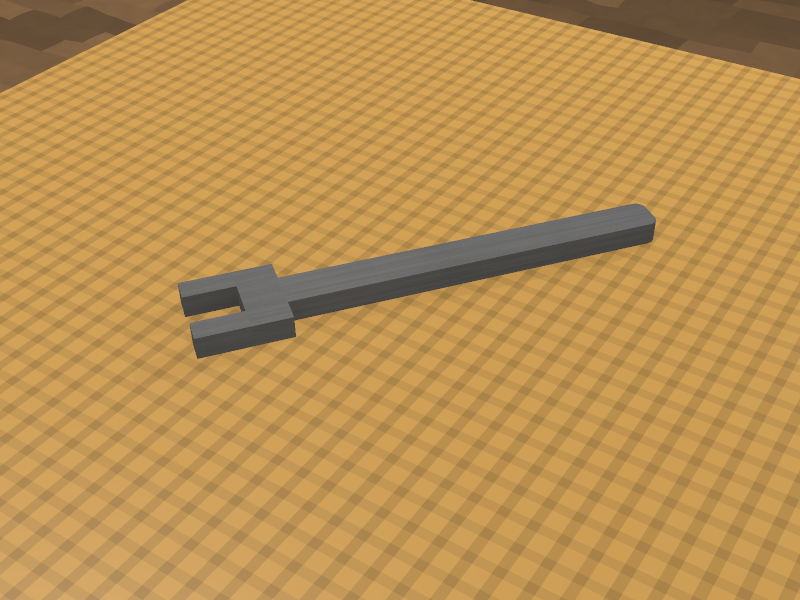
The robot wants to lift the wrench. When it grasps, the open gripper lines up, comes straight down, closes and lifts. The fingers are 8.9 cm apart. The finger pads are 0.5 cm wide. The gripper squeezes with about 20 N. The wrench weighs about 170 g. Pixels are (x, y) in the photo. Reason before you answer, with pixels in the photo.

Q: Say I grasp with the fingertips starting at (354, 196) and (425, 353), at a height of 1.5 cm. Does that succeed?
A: Way in: clear.
Between the pads: nothing. They close 0.7 cm short of it.
Answer: No
